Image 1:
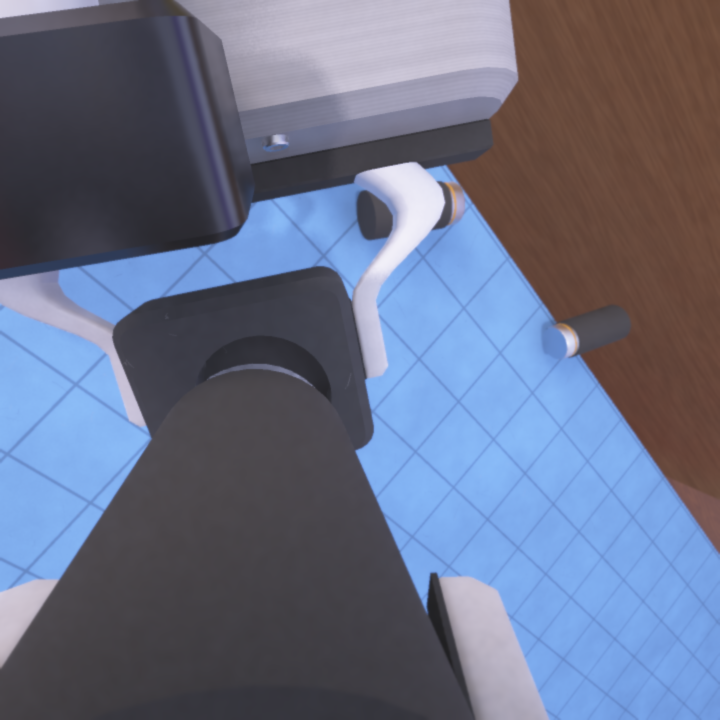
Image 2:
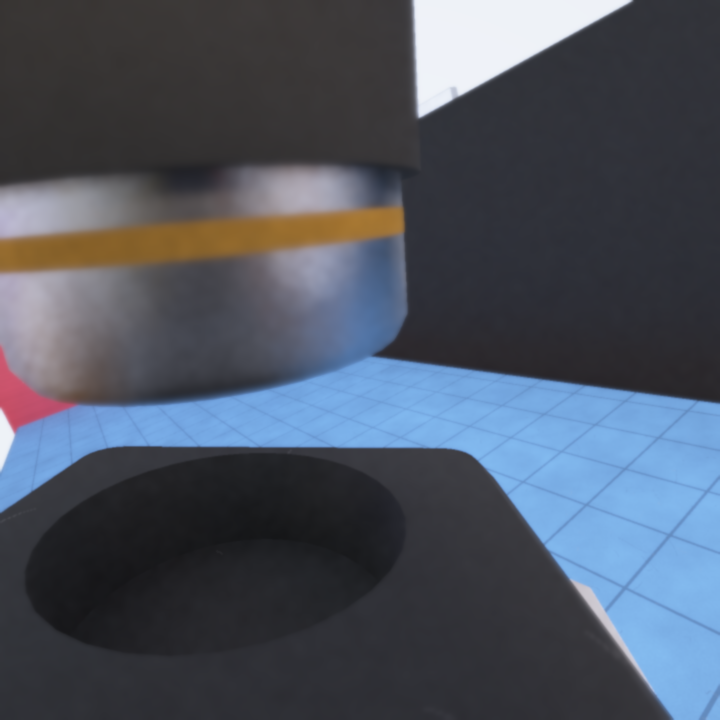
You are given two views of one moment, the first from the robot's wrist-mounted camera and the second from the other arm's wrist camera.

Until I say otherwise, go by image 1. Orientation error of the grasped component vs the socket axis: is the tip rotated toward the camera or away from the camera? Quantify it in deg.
9 degrees away
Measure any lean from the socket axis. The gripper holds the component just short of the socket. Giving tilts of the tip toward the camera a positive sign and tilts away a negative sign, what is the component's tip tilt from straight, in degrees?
-9°
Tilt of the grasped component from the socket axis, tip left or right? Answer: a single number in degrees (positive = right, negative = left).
-2
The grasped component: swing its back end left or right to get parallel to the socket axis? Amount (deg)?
2 degrees left
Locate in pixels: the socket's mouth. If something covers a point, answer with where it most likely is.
(264, 399)
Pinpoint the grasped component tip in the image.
(257, 436)
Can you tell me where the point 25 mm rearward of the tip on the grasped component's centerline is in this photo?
(252, 505)
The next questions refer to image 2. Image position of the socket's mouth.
(235, 517)
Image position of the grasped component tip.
(230, 338)
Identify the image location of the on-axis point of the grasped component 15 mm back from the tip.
(195, 134)
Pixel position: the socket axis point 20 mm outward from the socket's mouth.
(227, 283)
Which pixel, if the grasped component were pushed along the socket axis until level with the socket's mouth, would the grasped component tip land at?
(236, 516)
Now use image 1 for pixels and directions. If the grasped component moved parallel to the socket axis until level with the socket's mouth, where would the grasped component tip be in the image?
(264, 400)
